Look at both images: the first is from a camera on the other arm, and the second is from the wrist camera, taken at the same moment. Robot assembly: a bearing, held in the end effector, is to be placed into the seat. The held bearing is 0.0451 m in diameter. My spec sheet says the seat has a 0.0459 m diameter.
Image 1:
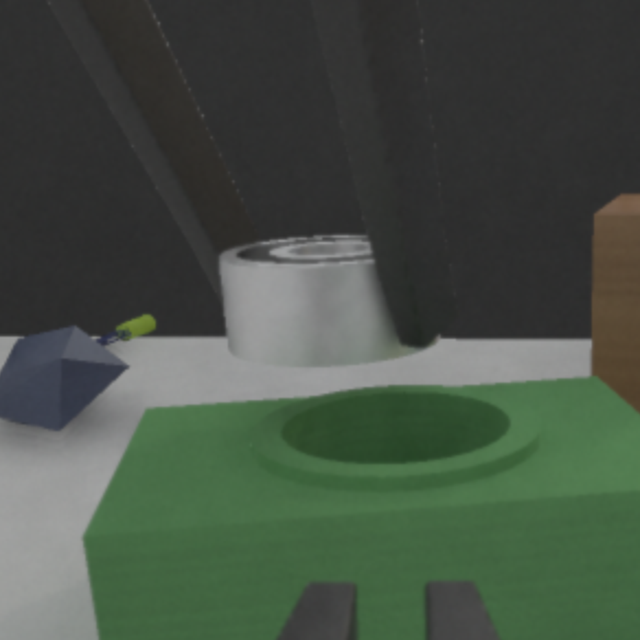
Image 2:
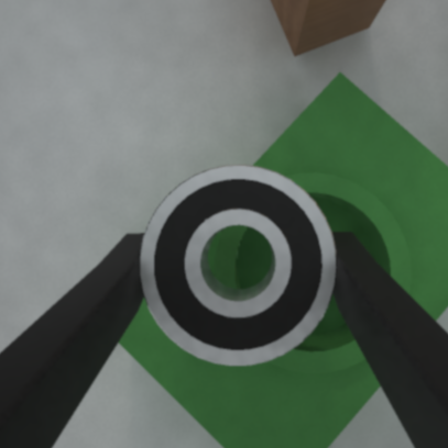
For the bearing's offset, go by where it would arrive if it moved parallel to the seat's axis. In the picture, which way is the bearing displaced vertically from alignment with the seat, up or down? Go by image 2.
Up
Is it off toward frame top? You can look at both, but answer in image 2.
Yes
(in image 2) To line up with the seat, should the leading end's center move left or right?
Right
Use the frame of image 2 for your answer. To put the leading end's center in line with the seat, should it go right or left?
Right
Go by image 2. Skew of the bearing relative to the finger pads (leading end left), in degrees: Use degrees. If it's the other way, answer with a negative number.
0
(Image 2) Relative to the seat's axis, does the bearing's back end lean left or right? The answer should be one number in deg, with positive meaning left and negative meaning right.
0
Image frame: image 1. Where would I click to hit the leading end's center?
(335, 340)
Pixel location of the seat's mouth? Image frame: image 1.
(396, 424)
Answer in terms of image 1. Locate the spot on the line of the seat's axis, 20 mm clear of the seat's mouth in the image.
(391, 325)
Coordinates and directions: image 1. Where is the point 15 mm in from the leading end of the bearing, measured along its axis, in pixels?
(330, 269)
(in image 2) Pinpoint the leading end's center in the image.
(240, 256)
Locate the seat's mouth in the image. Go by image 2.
(312, 270)
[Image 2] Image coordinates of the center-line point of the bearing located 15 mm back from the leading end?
(238, 261)
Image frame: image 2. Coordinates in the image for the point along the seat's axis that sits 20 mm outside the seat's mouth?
(322, 278)
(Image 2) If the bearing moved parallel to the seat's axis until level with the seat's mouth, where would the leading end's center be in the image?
(241, 253)
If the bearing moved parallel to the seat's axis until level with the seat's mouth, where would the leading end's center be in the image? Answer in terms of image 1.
(339, 401)
